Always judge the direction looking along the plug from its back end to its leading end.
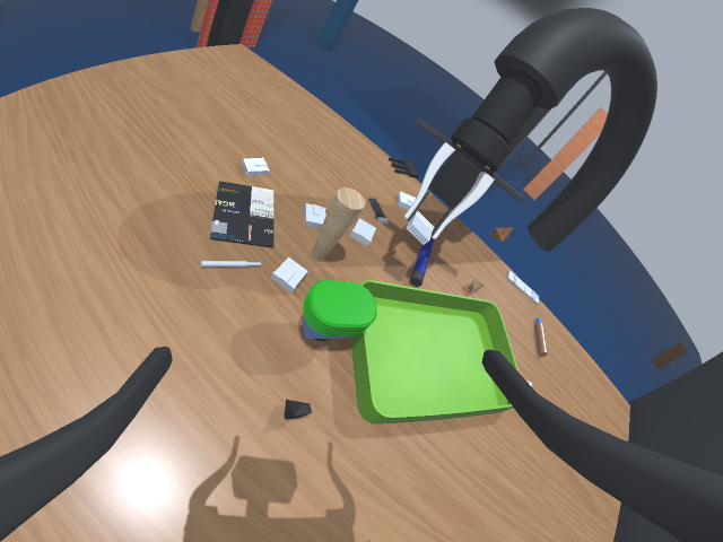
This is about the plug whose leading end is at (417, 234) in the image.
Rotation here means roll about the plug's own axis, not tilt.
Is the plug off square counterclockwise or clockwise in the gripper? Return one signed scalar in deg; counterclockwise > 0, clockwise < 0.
11.1

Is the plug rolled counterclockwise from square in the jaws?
yes

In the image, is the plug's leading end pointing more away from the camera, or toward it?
toward
